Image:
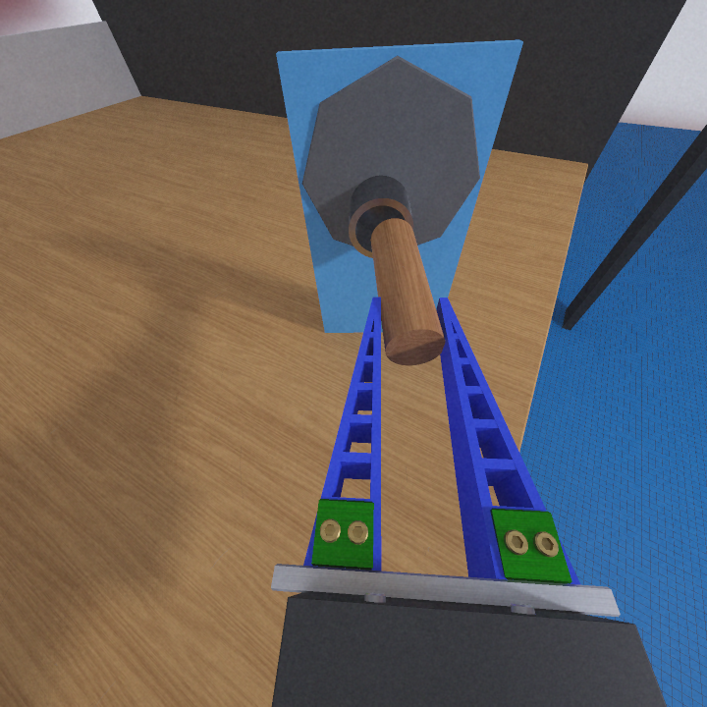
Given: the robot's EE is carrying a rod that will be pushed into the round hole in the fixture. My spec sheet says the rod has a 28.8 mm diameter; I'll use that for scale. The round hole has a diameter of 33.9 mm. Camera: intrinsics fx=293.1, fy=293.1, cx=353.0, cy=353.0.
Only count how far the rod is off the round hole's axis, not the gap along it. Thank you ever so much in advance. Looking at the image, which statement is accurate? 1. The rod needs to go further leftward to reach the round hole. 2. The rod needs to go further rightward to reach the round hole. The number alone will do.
1

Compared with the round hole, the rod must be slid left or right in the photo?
Left

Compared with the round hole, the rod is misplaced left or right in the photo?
Right

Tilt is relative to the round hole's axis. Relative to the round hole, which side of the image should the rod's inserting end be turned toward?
Right

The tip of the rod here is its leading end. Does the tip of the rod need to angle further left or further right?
Further right

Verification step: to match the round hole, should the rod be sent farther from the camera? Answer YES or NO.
NO
